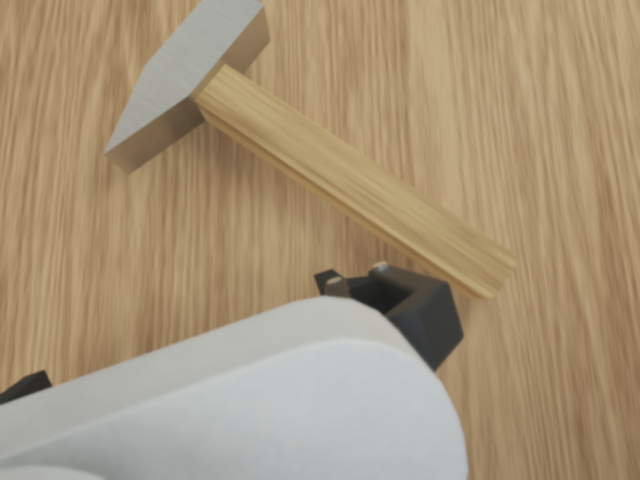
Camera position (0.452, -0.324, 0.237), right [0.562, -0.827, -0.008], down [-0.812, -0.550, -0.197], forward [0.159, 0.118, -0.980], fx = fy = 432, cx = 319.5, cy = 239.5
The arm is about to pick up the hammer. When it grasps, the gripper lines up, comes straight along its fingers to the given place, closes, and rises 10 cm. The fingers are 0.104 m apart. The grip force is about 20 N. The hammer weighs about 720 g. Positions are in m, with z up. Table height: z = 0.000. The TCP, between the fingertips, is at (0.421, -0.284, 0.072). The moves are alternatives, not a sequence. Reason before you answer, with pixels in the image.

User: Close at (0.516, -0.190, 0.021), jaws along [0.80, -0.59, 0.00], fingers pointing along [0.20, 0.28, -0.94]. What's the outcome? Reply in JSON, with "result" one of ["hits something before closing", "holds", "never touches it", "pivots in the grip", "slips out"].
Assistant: Open fingertips: (95, 117) and (276, 59)
Their height above the table: 0.021 m
Way in: clear.
The fingers overlap it by 0.012 m from their tips.
They meet a corner or a slope.
That's too steep for friction to hold.
Answer: {"result": "slips out"}

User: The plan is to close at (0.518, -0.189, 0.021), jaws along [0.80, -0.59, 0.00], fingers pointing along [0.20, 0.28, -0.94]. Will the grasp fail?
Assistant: Open fingertips: (96, 115) and (277, 57)
Their height above the table: 0.021 m
Way in: clear.
The fingers overlap it by 0.012 m from their tips.
They meet a corner or a slope.
That's too steep for friction to hold.
Answer: Yes.

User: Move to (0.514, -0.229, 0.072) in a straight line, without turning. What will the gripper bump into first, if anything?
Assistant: Path of the gripper's tip: (187, 336) to (219, 75)
Height above the table: 0.072 m to 0.072 m
Nothing is in the way.
Answer: Nothing
